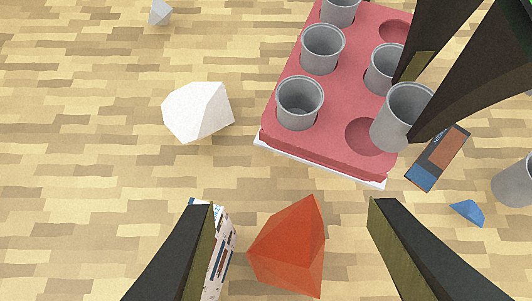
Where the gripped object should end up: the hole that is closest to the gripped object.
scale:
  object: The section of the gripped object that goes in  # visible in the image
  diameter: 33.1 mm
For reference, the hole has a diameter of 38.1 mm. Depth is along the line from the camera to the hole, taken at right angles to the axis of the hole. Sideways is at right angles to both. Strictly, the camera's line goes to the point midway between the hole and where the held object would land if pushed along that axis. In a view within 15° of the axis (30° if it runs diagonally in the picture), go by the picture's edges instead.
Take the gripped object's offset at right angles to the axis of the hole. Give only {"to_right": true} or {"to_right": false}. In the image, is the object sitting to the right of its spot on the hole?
{"to_right": true}
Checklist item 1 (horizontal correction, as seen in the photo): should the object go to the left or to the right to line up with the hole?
Left
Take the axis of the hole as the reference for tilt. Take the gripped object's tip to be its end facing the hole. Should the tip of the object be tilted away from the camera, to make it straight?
Yes
